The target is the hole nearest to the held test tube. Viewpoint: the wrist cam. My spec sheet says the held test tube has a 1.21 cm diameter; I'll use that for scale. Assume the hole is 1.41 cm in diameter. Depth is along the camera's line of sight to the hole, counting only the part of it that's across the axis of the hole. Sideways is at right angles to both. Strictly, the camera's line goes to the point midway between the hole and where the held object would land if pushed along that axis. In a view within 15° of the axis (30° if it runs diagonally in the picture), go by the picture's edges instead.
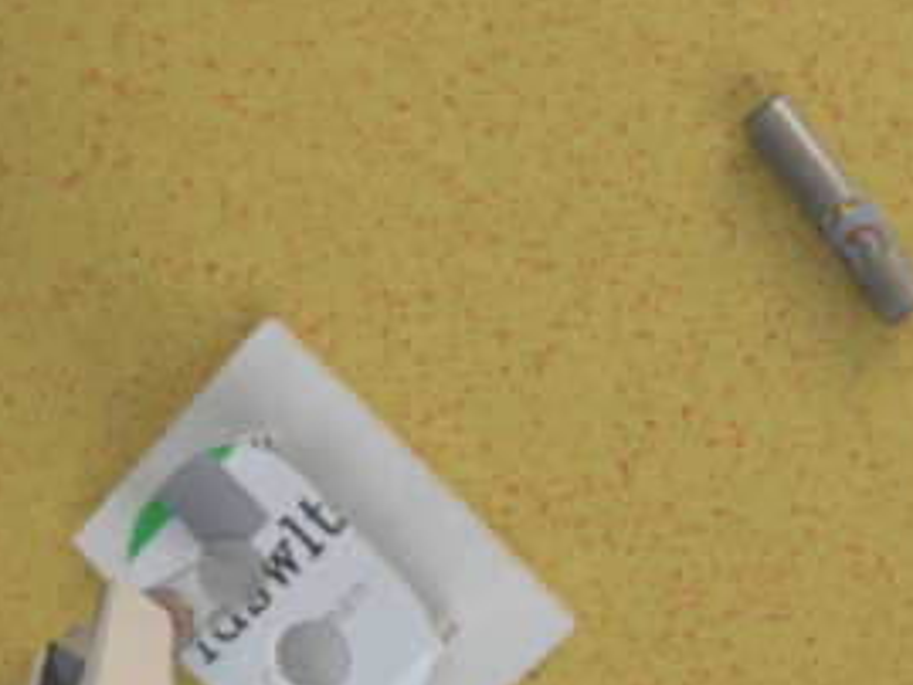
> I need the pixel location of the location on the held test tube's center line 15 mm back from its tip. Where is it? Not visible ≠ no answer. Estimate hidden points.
(185, 607)
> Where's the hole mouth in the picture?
(228, 574)
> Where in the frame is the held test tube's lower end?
(218, 586)
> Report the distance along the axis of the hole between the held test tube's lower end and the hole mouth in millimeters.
9.3 mm
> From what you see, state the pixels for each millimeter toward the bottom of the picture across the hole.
5.2
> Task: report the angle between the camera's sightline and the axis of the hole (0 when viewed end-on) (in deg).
23.3 deg
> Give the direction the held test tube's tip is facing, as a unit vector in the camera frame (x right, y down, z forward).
[0.36, -0.10, 0.93]
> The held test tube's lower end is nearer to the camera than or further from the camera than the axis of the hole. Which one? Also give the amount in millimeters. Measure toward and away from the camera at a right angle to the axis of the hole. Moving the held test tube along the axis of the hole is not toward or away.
nearer, 1.2 mm
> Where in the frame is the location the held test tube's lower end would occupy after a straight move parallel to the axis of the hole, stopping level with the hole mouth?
(236, 577)
